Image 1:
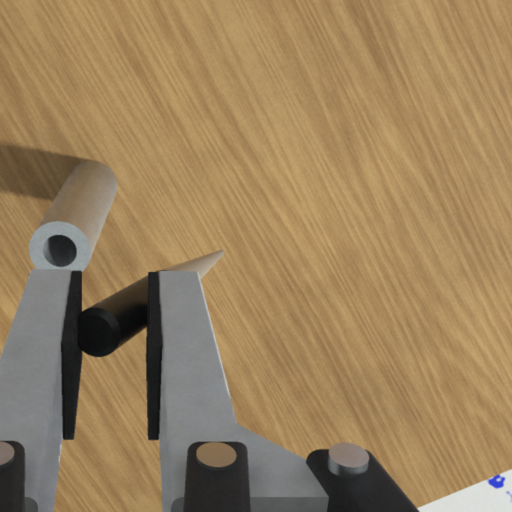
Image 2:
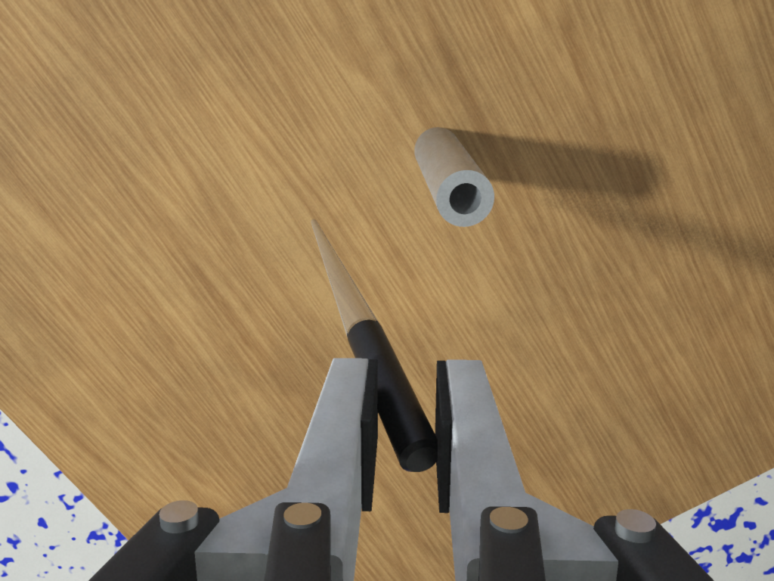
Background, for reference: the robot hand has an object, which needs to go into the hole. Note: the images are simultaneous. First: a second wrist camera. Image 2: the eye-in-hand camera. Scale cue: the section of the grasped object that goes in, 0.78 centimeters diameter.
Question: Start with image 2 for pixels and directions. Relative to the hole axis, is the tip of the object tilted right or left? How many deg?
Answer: 10.7 degrees left

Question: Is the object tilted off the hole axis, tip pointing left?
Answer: Yes

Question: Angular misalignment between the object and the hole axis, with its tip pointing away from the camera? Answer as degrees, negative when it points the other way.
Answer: -13.8

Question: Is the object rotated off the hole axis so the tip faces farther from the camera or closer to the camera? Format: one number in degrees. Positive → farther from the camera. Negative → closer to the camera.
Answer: -13.8

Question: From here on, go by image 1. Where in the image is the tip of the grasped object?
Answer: [221, 252]

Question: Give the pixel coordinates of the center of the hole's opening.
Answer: [59, 250]

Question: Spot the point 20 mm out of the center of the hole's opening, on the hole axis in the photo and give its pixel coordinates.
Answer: [45, 278]

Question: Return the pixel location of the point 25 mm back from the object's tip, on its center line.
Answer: [197, 267]

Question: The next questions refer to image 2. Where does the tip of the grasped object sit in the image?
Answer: [313, 221]

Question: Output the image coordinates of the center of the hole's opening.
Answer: [465, 198]

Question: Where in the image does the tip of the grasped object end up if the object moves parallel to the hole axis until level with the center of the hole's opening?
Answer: [314, 215]

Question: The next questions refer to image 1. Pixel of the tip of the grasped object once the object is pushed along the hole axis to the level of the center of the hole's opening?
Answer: [221, 244]
